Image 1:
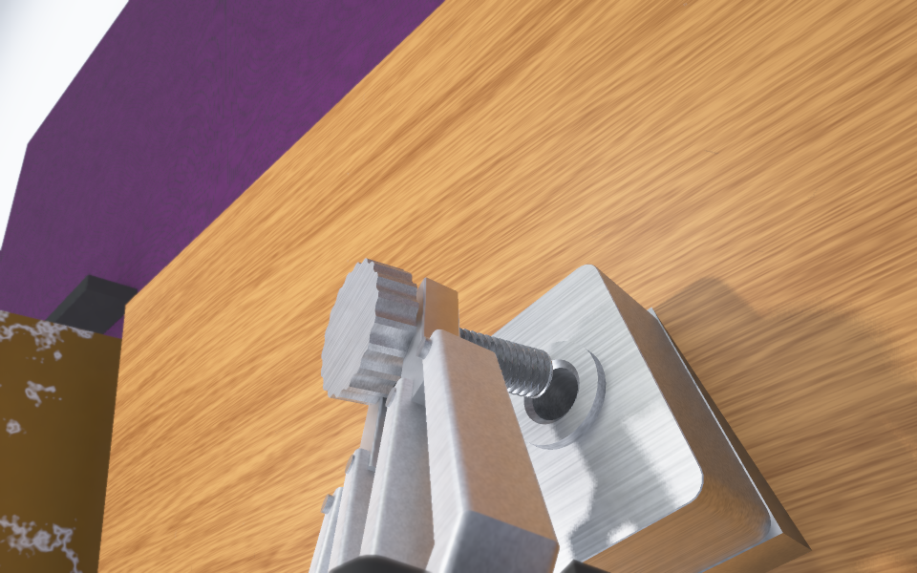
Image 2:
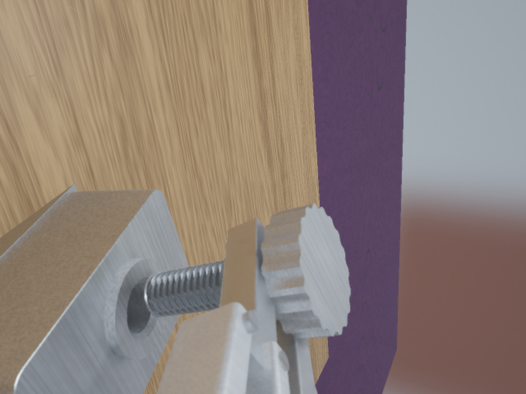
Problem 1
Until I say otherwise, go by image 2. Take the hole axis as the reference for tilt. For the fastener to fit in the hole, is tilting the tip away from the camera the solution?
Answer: No

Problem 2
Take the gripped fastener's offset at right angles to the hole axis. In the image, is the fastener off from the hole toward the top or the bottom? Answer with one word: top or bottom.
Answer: top

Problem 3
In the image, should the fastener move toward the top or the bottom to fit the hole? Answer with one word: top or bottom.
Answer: bottom

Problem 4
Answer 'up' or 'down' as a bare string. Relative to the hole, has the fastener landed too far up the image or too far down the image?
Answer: up

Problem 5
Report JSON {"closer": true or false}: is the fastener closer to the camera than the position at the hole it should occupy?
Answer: {"closer": false}

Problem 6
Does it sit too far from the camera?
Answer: Yes.

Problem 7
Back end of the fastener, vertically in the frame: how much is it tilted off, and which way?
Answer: 9°, up
